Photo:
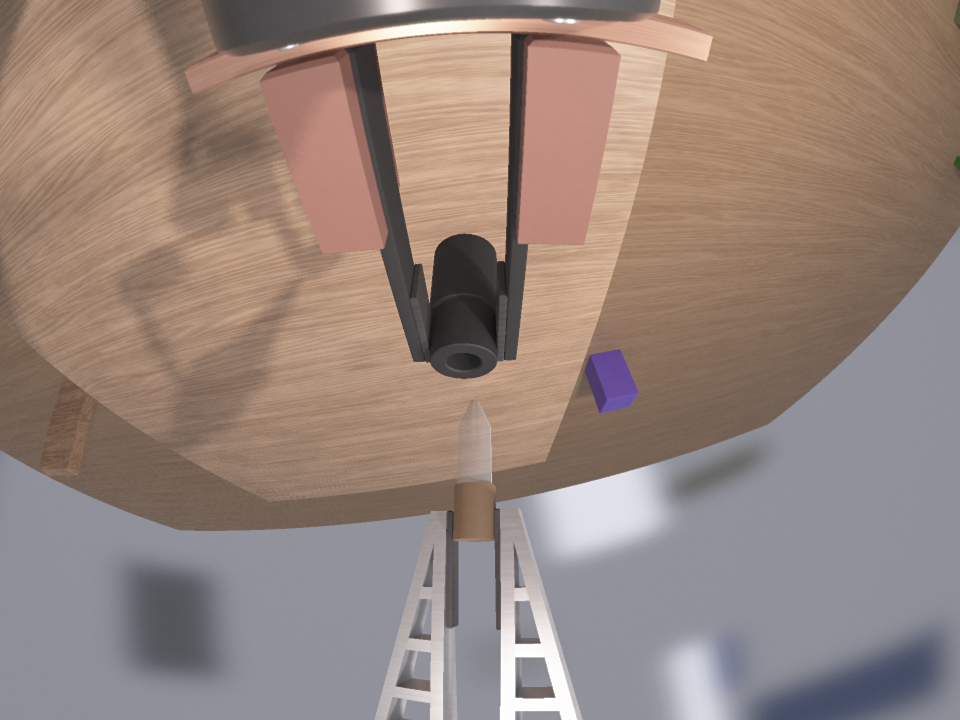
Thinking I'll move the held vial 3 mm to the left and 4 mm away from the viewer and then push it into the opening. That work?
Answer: Yes. It's already straight, so go ahead.
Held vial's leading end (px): x=474, y=401
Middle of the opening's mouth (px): x=463, y=363
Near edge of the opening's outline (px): x=463, y=353
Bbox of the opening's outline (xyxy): [446, 353, 480, 371]
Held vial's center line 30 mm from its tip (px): x=474, y=504
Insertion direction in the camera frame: [-0.01, -0.86, 0.51]
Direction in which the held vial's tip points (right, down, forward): [0.00, -0.86, 0.52]
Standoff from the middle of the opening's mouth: 15 mm
